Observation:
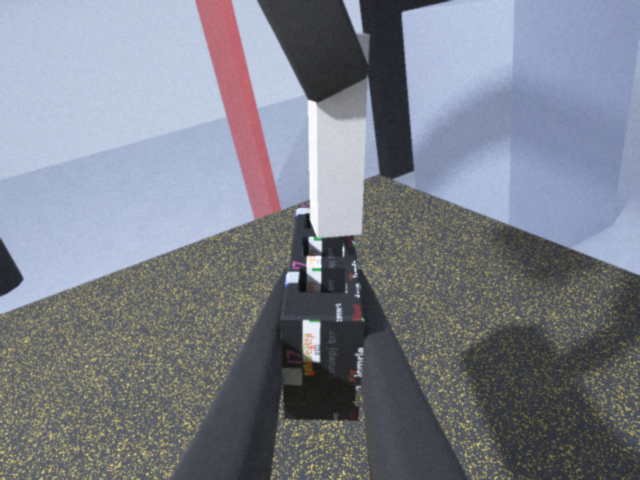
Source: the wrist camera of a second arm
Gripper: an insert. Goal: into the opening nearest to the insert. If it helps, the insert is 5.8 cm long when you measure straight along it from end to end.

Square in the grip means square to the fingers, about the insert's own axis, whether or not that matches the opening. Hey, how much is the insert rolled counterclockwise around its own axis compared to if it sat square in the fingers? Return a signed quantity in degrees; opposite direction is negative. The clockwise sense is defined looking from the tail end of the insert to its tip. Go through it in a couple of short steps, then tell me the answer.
Across its tip, its midline runs from [313, 228] to [356, 225]
Square in the fingers, that would run from [313, 226] to [356, 226]
So it's rolled about 11° counterclockwise
=> 11
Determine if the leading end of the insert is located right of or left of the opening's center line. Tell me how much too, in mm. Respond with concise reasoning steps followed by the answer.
Tip at [335, 226], opening at [322, 246]
Gap along the axis ≈ 9.1 mm
Pushed straight in, it lands at [334, 251]
Its miss has a component of 11.8 px right
Scale that way ≈ 2.91 px/mm
Offset = 11.8 / 2.91 = 4.1 mm
=> 4.1 mm right
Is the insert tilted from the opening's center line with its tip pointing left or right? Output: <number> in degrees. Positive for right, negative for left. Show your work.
Tip at [335, 226]
30 mm back along its center line: [336, 136]
If it were straight, that would be at [337, 136]
The difference has a component of 1.5 px left
At about 3.33 px/mm, that's 1.5 / 3.33 = 0.5 mm
Its tail end leans asin(0.5 / 30) = 1° that way, so its tip points right
=> 1
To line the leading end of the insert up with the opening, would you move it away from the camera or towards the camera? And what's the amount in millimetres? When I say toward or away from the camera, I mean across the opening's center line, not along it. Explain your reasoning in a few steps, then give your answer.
Tip at [335, 226], opening at [322, 246]
Gap along the axis ≈ 9.1 mm
Pushed straight in, it lands at [334, 251]
Its miss has a component of 4.6 px towards the camera
Scale that way ≈ 1.35 px/mm
Offset = 4.6 / 1.35 = 3.4 mm
=> 3.4 mm away
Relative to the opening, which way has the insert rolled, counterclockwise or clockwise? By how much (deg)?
11° counterclockwise
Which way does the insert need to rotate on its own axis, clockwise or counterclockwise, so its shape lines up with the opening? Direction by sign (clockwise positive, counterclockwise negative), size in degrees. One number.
11
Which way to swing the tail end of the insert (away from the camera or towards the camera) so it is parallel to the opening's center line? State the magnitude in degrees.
0°
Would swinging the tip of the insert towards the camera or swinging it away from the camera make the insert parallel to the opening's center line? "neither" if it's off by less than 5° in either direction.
neither
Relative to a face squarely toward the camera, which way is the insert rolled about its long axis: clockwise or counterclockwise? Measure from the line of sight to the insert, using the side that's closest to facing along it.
Counterclockwise
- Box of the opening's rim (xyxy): [300, 236, 344, 256]
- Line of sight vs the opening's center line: 63°
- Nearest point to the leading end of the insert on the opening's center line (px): [323, 222]
